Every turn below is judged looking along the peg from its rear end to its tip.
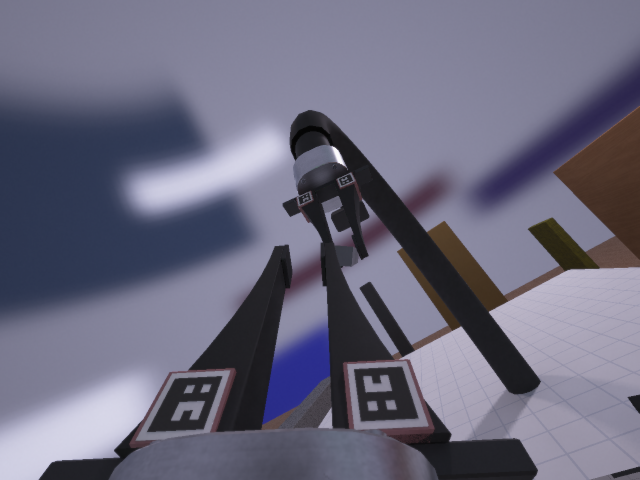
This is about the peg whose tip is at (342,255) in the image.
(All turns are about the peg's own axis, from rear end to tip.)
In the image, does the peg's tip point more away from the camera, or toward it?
Toward
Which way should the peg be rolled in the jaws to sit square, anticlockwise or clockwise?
Clockwise
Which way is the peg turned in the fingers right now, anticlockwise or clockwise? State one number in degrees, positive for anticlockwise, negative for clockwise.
26
